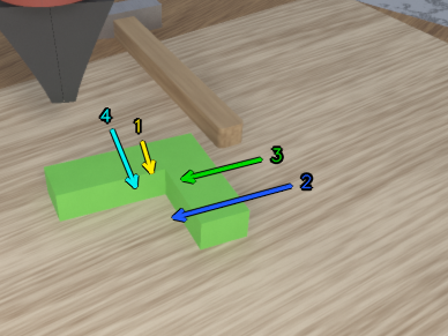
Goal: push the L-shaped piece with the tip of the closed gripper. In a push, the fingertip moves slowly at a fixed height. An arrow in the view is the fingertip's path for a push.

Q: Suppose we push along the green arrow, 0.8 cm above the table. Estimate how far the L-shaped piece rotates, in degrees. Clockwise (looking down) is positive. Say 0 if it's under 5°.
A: 0
